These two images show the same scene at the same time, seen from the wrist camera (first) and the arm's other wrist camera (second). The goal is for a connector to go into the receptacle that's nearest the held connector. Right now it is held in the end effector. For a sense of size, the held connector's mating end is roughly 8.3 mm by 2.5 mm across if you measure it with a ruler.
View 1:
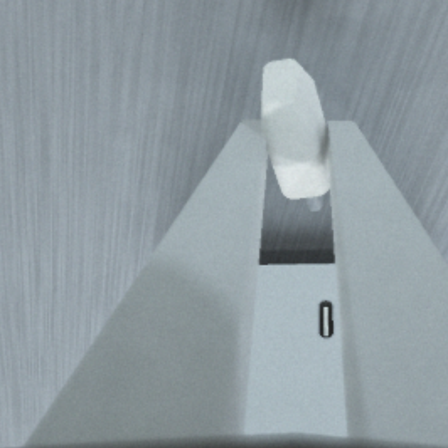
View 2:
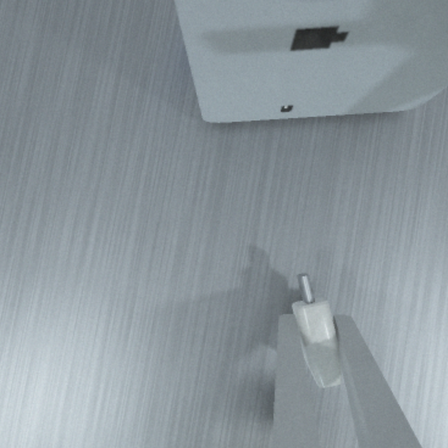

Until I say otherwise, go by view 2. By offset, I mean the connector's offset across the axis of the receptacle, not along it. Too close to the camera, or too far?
Too close.

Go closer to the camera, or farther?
Farther.

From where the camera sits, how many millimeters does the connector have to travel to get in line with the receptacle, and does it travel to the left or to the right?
1 mm, to the left

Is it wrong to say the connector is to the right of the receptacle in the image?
No

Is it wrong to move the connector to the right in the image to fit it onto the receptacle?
Yes

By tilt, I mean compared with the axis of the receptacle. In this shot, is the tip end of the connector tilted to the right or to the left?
It's tilted to the left.

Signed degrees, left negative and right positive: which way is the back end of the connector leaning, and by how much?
+9.3°

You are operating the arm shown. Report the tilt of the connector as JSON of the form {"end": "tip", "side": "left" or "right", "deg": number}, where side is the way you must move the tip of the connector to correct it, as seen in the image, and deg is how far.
{"end": "tip", "side": "right", "deg": 9.3}
